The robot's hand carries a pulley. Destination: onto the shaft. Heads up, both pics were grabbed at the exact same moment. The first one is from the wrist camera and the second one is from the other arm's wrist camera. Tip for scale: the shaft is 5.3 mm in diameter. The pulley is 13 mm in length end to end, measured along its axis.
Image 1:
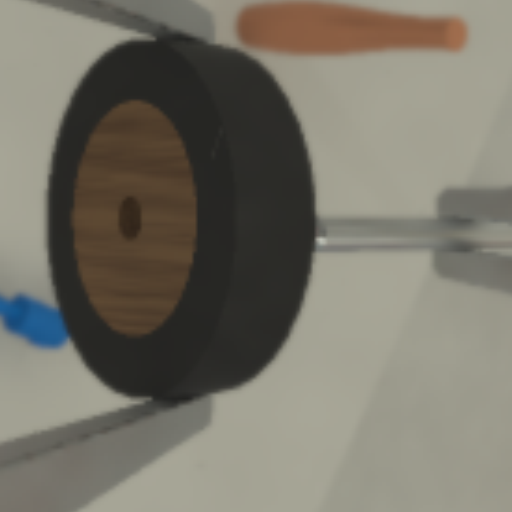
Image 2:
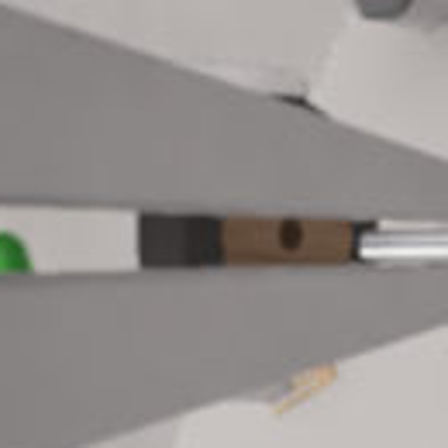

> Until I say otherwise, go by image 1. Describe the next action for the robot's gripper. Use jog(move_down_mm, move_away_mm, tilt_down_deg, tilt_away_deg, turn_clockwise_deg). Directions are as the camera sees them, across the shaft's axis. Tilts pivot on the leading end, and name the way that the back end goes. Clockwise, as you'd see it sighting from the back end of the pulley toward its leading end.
jog(2.2, 0.0, 0, 0, 0)
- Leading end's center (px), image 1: [209, 218]
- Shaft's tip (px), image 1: [310, 234]
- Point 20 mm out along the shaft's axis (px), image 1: [200, 234]
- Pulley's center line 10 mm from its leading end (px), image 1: [149, 218]
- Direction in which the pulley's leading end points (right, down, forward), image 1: [0.82, 0.01, 0.57]
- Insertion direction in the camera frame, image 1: [0.82, 0.01, 0.58]
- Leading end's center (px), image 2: [290, 234]
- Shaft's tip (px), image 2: [367, 245]
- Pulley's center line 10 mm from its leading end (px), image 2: [252, 235]
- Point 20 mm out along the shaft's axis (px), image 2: [284, 247]
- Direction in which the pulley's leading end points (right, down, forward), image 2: [0.82, 0.00, -0.57]
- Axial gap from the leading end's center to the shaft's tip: 0.018 m
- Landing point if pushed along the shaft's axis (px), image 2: [368, 232]
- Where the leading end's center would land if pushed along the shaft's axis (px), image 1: [310, 219]

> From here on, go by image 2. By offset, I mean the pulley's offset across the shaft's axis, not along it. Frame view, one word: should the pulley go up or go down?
down

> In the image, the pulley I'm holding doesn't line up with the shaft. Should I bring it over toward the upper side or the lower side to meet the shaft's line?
lower
